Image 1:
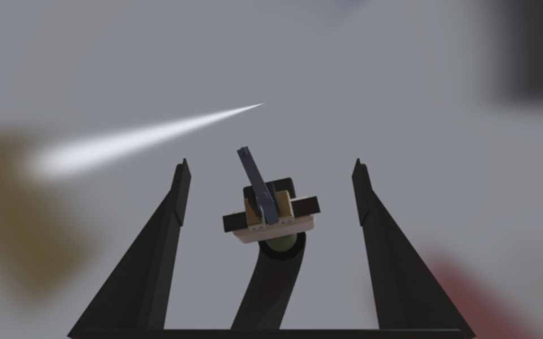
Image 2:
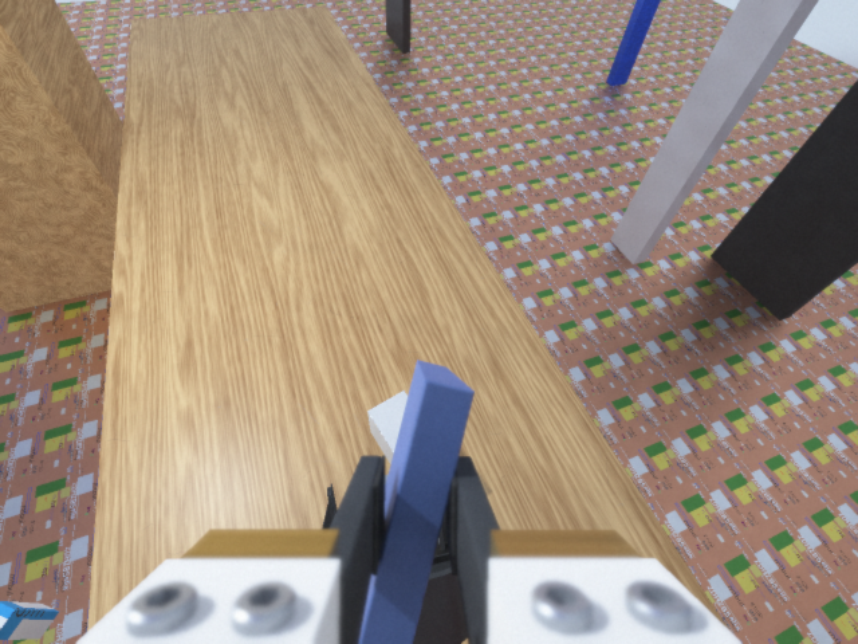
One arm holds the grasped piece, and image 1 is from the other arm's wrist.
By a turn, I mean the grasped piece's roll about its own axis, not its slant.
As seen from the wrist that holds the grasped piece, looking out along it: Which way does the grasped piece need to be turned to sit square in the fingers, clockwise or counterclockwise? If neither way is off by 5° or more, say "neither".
Counterclockwise

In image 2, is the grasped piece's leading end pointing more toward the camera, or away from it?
Away
